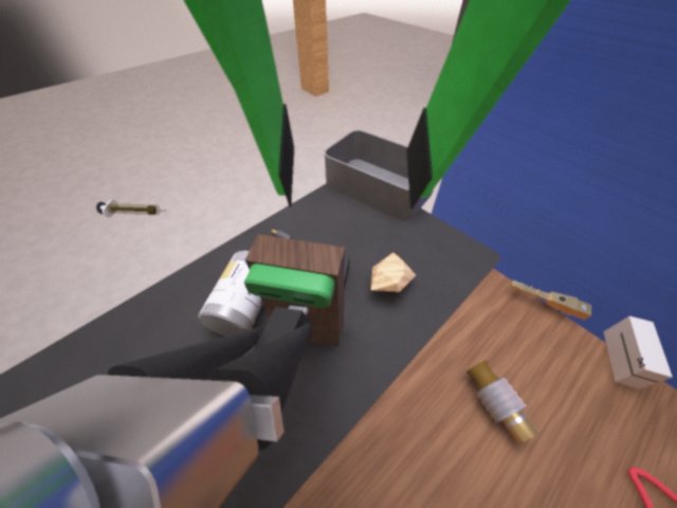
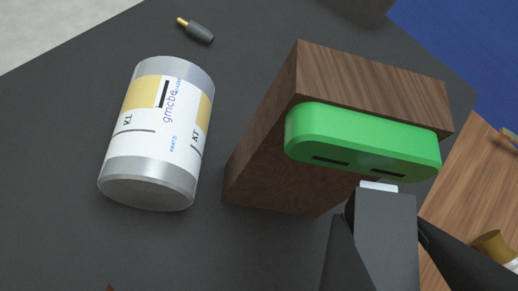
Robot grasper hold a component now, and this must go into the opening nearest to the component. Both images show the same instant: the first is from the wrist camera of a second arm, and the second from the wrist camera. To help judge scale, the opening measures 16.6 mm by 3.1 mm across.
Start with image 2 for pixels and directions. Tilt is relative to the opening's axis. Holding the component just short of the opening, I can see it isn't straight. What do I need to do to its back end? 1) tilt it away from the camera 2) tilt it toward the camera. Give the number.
1

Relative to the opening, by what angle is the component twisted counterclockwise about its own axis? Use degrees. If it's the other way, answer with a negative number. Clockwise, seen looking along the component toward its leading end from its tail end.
18

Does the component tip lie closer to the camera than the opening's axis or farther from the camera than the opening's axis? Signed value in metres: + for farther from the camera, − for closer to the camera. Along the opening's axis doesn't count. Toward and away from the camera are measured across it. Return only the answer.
0.001

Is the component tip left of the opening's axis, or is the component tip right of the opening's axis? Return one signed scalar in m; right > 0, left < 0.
-0.004

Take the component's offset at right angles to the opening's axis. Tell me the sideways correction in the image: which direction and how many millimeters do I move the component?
Right, 4 mm

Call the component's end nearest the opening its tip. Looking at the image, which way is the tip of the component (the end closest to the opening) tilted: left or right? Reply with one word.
right

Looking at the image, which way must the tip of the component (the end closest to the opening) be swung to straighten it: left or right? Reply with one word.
left

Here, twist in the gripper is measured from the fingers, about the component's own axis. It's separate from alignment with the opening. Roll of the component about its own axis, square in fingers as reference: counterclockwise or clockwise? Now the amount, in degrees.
0°

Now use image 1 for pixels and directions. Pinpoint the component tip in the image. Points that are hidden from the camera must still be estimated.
(298, 307)

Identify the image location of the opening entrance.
(303, 300)

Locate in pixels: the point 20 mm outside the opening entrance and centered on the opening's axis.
(295, 324)

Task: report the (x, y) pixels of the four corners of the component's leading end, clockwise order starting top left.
(290, 305), (306, 307), (308, 309), (291, 307)

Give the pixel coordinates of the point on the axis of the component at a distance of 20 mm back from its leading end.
(288, 331)

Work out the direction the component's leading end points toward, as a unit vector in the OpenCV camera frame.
[0.30, -0.74, 0.60]

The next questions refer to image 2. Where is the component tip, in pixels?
(378, 183)

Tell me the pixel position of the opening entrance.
(387, 172)

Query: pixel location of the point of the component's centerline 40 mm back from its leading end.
(377, 279)

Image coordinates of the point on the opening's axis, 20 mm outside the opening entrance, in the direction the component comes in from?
(392, 217)

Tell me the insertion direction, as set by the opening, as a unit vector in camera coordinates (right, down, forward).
[0.06, -0.88, 0.48]

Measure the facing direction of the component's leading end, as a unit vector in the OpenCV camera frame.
[0.16, -0.85, 0.49]

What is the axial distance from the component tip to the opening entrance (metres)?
0.004 m

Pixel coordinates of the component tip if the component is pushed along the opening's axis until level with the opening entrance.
(377, 174)

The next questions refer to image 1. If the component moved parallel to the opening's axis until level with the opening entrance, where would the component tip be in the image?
(300, 302)
